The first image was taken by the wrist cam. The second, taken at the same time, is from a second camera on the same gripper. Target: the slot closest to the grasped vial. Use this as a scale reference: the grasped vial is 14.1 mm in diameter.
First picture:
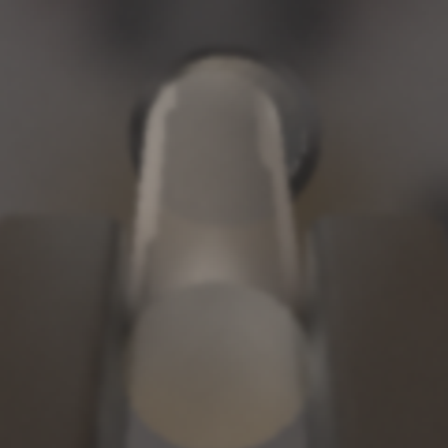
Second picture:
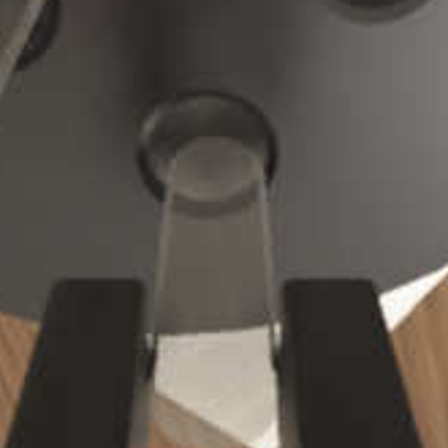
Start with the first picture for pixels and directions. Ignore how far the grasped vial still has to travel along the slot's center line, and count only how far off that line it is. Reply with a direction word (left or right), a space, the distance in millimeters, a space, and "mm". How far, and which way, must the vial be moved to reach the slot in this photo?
right 1 mm
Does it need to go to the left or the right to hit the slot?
right
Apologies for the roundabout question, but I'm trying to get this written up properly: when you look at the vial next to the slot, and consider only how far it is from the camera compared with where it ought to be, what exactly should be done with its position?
Move it farther from the camera
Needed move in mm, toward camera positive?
-2 mm
